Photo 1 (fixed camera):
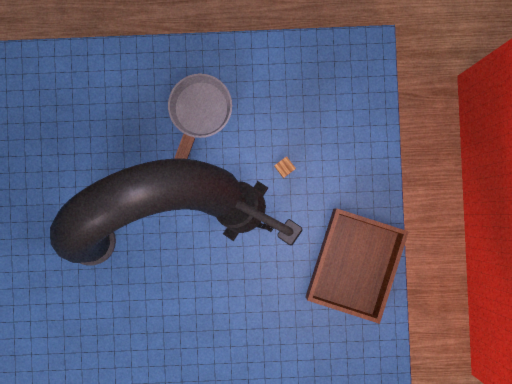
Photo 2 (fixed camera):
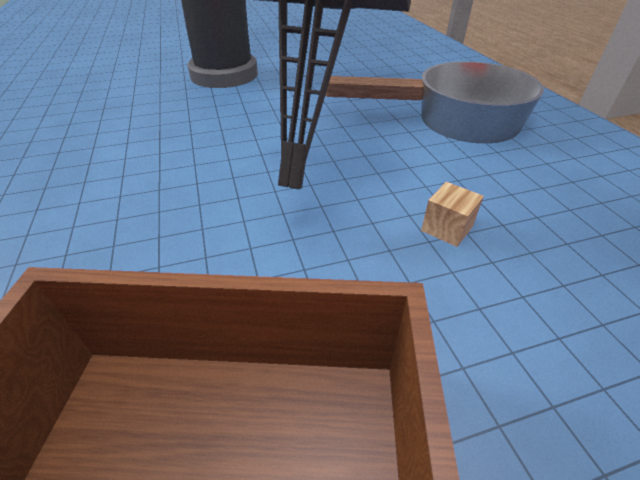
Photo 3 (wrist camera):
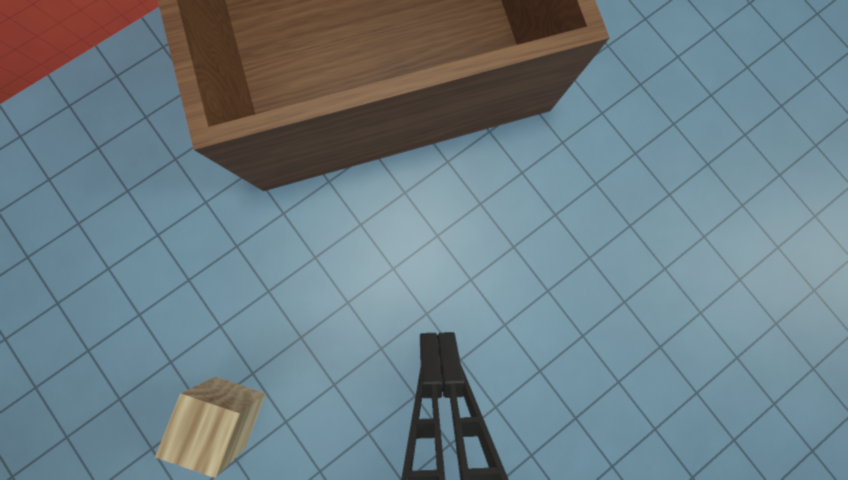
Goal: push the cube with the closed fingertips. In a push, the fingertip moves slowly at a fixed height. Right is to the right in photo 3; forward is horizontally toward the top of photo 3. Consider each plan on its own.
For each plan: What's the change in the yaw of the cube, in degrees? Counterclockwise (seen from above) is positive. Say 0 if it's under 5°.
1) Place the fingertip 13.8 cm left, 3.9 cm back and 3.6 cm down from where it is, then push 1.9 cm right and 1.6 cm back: 40
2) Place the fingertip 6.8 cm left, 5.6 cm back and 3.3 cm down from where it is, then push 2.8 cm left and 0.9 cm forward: 0
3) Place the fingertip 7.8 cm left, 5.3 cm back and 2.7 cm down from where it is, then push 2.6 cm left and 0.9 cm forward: 0
